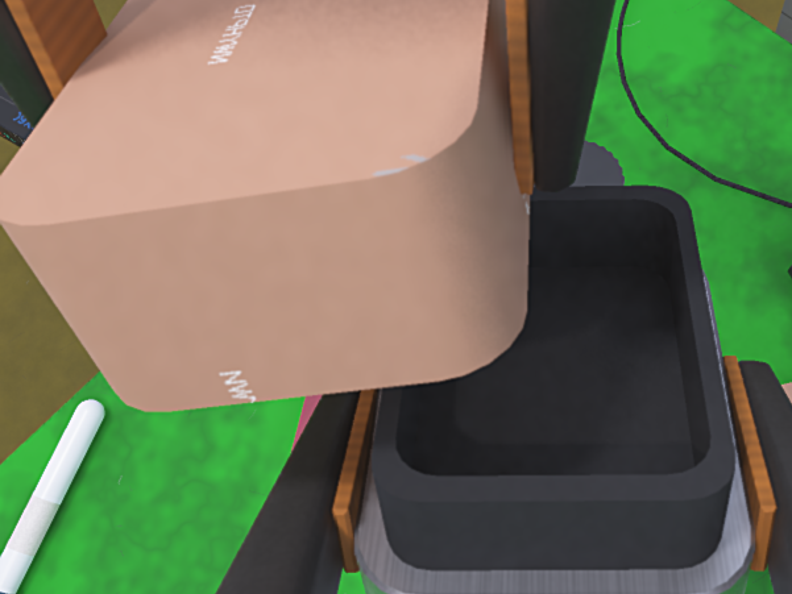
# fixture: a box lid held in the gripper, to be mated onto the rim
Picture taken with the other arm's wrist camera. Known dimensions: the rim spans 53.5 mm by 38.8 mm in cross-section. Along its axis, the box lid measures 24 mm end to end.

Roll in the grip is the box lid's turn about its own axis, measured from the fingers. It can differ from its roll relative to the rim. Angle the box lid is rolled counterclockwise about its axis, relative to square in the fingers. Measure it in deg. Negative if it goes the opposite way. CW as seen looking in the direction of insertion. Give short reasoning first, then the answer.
Across its leading end, its midline runs from (174, 238) to (530, 189)
Square in the fingers, that would run from (181, 224) to (528, 203)
So it's rolled about 7° counterclockwise
So: 7

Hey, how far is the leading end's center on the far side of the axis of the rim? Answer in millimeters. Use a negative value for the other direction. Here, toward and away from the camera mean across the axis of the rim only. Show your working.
Leading end at (347, 214), rim at (551, 318)
Gap along the axis ≈ 11.4 mm
Pushed straight on, it lands at (361, 285)
Its miss has a component of 52.4 px farther from the camera
Scale that way ≈ 5.47 px/mm
Offset = 52.4 / 5.47 = 9.6 mm
So: 9.6

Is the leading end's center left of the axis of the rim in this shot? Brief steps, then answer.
Leading end at (347, 214), rim at (551, 318)
Gap along the axis ≈ 11.4 mm
Pushed straight on, it lands at (361, 285)
Its miss has a component of 185.4 px left
Scale that way ≈ 8.04 px/mm
Offset = 185.4 / 8.04 = 23.1 mm
So: yes

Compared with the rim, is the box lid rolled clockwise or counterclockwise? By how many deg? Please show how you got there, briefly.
Across its leading end, its midline runs from (174, 238) to (530, 189)
Matched to the rim, that would run from (173, 239) to (530, 188)
So it's rolled about 0°
So: 0°

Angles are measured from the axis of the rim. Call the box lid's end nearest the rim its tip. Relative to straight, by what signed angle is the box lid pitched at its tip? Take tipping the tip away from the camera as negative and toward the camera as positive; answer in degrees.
+2°

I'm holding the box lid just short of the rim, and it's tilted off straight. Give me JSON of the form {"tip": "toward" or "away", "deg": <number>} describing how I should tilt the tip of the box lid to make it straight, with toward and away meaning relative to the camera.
{"tip": "away", "deg": 2}

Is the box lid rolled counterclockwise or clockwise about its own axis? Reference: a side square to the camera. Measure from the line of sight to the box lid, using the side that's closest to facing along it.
clockwise

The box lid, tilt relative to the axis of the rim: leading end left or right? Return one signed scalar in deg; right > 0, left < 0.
9

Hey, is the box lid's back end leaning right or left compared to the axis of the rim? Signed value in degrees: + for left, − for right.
9

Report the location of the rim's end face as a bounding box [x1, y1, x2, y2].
[364, 184, 744, 502]

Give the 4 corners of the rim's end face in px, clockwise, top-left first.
(413, 188), (686, 184), (744, 499), (364, 502)

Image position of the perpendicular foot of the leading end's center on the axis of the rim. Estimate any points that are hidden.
(550, 246)
